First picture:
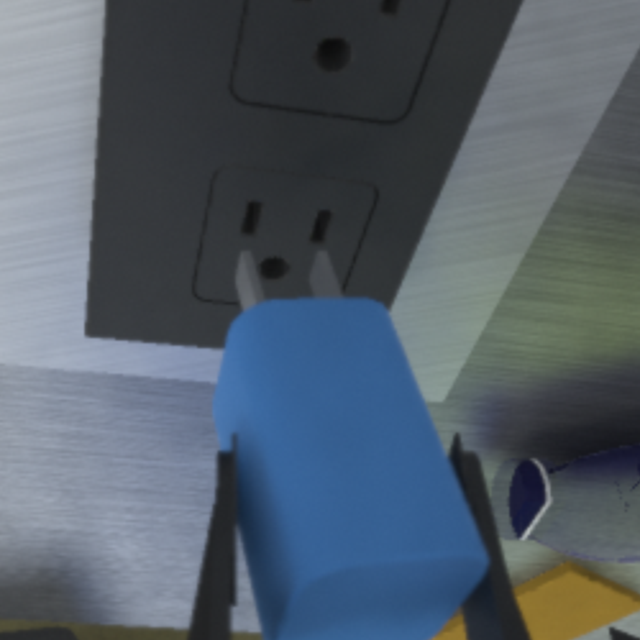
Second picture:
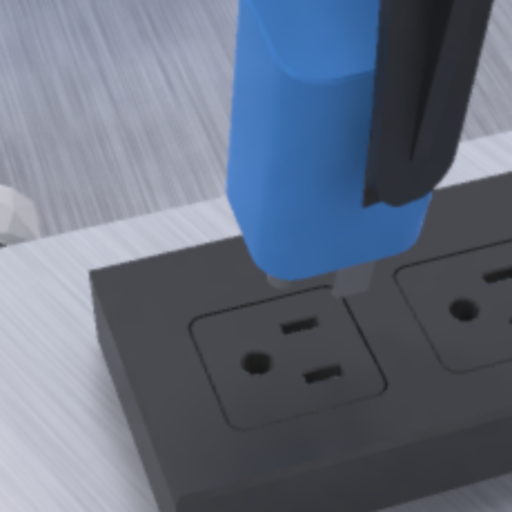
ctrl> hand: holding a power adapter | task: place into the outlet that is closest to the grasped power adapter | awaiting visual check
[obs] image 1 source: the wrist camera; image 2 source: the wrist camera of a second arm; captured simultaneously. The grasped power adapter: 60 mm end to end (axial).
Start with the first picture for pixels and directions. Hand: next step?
Tilt the power adapter's back end 8.3 degrees left and 2.9 degrees closer to the camera, pivoting on its leading end. Shift the power adapter 2.0 mm right and 5.9 mm farther from the camera. Then slide it straight in.
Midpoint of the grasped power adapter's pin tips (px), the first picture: (273, 287)
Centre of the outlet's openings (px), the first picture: (280, 245)
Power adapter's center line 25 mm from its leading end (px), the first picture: (309, 403)
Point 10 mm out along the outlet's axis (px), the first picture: (284, 282)
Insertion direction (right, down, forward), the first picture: [-0.04, -0.78, 0.62]
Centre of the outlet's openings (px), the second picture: (286, 355)
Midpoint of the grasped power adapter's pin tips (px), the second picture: (310, 271)
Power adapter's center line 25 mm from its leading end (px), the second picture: (328, 177)
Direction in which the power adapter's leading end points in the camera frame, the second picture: [-0.04, 0.39, 0.92]
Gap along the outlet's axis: 17.2 mm
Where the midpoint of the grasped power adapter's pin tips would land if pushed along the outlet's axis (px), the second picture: (304, 335)
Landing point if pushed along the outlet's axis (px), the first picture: (267, 221)
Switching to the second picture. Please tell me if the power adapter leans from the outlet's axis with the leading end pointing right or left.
Left
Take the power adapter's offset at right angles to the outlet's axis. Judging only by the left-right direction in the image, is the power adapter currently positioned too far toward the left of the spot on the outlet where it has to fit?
No
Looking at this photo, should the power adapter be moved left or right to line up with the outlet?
It should be moved left.
